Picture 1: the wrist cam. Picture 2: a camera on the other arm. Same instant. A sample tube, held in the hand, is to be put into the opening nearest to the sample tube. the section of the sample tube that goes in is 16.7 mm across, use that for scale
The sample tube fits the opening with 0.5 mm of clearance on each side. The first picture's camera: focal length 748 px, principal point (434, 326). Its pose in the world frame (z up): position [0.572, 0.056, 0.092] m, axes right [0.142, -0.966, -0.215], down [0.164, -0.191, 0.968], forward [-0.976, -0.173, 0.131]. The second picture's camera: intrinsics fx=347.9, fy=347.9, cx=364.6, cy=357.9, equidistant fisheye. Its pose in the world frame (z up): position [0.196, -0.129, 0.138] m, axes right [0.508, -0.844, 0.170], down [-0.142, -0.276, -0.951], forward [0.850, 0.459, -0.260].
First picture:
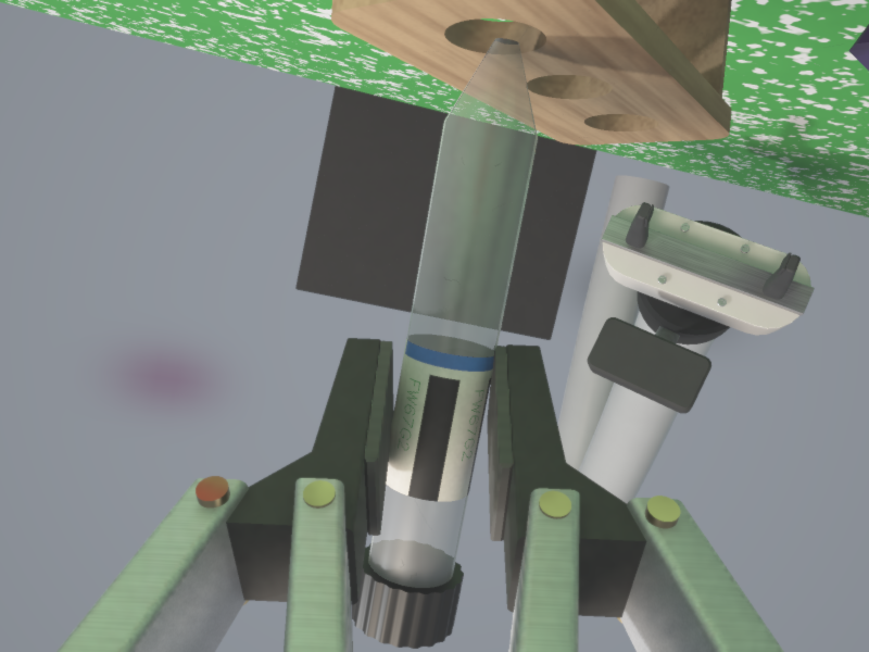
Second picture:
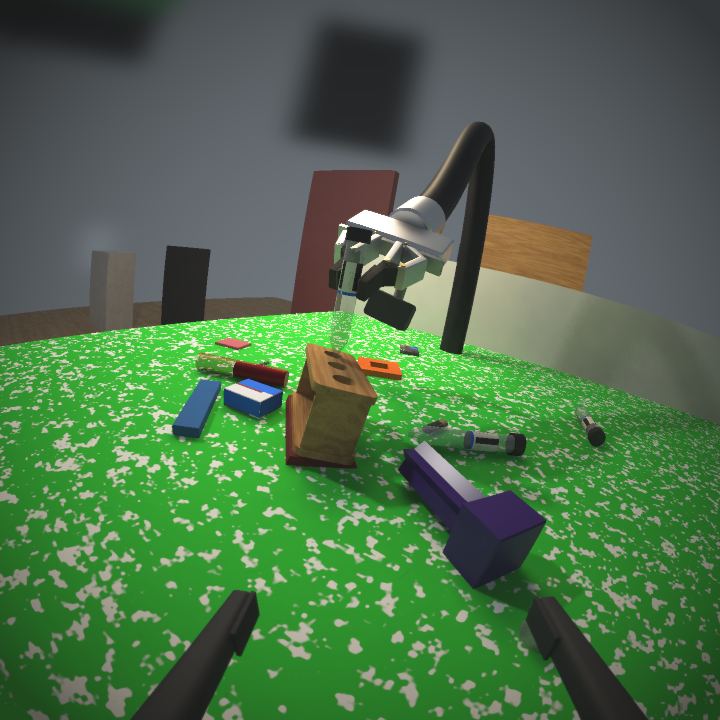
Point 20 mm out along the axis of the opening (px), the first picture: (485, 154)
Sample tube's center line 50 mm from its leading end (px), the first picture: (455, 322)
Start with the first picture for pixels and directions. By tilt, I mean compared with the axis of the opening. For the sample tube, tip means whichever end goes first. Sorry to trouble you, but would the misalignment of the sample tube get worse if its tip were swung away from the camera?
No
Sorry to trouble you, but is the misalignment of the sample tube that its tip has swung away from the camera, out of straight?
No
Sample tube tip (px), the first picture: (507, 41)
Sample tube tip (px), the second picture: (335, 355)
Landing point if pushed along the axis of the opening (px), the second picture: (335, 355)
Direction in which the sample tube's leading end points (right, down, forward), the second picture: [-0.19, 0.93, 0.31]
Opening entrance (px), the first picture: (495, 37)
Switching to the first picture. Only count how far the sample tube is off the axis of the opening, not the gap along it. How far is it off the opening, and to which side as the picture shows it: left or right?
2.1 mm to the right
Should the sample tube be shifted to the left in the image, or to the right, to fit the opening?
It should be shifted to the left.
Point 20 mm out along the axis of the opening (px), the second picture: (340, 333)
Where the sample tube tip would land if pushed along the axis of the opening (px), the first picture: (507, 38)
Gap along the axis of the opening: 0.5 mm
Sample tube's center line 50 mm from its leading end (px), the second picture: (346, 299)
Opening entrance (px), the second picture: (333, 354)
